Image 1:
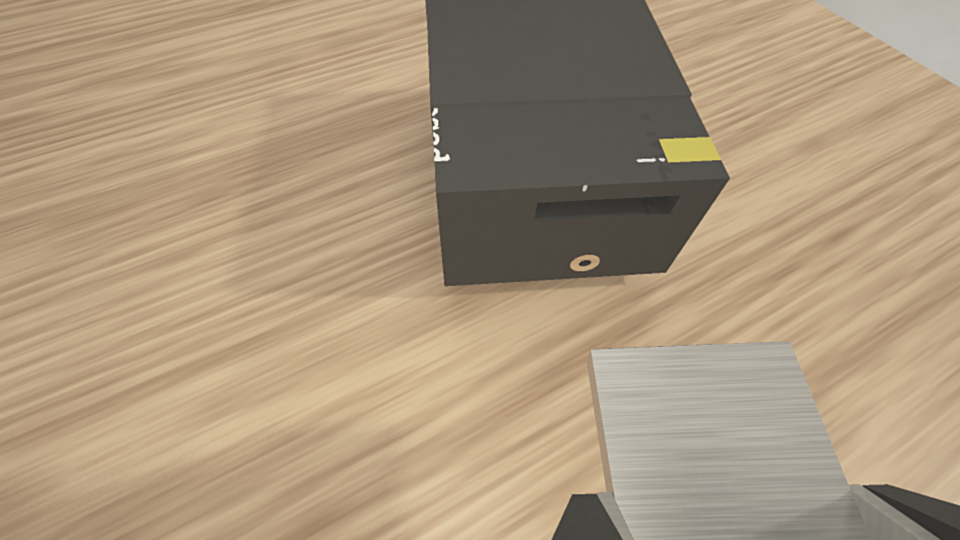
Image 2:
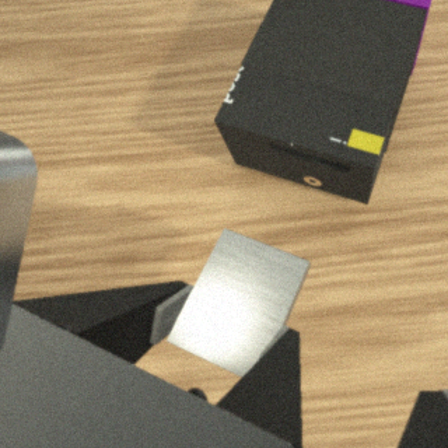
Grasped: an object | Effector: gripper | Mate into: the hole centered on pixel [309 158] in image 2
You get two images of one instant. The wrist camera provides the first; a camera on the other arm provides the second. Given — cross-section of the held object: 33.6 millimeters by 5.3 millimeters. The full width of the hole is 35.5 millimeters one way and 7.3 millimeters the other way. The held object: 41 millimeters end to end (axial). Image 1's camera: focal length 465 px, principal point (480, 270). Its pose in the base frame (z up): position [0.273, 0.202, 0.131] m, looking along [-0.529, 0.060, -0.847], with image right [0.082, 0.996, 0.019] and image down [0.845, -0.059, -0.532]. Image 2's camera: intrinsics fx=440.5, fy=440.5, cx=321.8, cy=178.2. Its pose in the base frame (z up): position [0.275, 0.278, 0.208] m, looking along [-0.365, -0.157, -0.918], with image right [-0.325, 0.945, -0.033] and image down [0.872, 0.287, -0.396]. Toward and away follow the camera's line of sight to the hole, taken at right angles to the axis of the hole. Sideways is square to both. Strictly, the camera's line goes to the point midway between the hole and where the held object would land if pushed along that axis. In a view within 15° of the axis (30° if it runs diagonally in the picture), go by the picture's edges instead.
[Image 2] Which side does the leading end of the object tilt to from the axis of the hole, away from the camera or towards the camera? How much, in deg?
Towards, 1°
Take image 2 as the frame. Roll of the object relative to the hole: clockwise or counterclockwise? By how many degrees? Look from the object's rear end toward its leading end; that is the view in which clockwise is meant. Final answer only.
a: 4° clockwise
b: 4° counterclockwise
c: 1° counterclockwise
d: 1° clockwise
b
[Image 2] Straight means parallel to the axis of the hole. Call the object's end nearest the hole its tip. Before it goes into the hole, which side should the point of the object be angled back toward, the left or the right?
It should be angled back toward the left.
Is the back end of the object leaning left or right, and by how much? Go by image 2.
Left, 3°
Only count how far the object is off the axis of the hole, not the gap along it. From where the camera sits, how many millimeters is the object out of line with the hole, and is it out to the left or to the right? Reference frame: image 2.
2.5 mm, to the left
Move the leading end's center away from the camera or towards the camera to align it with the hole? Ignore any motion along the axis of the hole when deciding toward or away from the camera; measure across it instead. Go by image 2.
Away
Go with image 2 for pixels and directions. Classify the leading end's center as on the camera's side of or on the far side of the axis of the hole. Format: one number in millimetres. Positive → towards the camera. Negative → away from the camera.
13.5
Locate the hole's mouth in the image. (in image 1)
(606, 208)
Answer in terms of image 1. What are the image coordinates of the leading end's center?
(684, 350)
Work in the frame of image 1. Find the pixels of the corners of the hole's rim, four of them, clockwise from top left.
(537, 202), (680, 195), (669, 214), (533, 221)
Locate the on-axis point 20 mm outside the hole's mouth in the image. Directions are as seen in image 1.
(625, 276)
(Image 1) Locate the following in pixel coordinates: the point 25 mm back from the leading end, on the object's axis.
(728, 510)
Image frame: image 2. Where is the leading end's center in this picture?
(267, 246)
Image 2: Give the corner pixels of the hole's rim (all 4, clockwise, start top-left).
(269, 142), (349, 166), (349, 173), (271, 150)
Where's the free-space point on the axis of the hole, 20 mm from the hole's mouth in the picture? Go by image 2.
(292, 200)
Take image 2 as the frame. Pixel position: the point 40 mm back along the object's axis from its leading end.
(215, 358)
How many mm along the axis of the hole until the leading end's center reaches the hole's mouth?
43.6 mm
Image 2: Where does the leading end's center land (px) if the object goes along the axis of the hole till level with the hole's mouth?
(308, 143)
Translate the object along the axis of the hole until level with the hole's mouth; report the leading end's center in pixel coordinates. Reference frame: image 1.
(623, 169)
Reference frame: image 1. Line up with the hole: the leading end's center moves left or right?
Left
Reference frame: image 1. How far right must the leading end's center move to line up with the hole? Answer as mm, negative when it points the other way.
-6.4
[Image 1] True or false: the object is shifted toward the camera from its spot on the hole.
True
